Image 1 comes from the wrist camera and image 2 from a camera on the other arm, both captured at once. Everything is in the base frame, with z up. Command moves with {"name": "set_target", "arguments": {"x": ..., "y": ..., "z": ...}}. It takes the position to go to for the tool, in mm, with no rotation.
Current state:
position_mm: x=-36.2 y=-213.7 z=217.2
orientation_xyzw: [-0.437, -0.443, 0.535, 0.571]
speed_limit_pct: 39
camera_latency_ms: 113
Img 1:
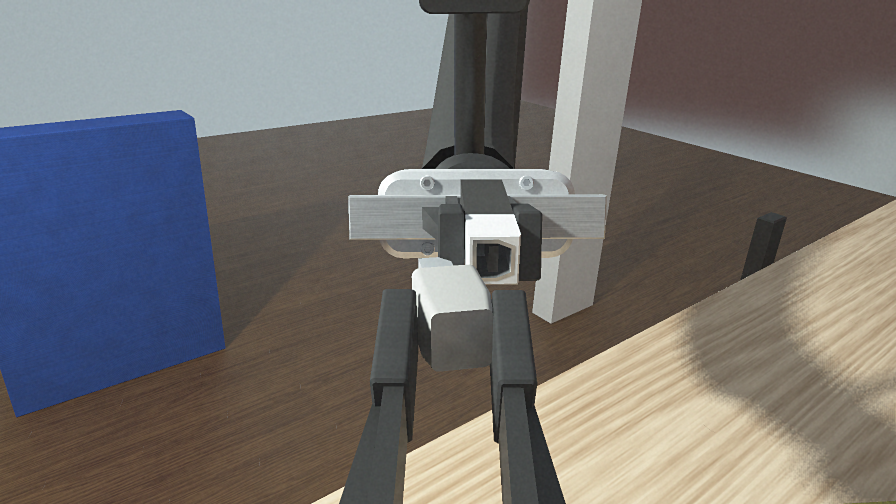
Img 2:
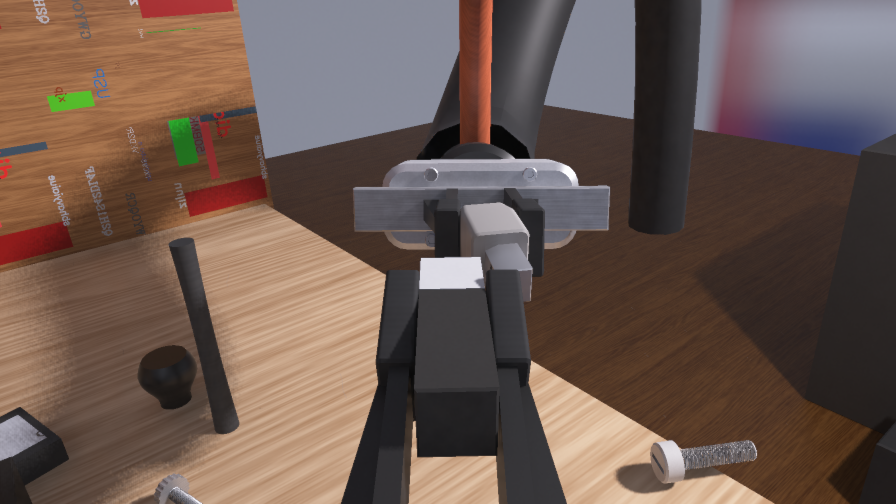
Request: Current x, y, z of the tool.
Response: x=-36.2 y=-213.7 z=217.2
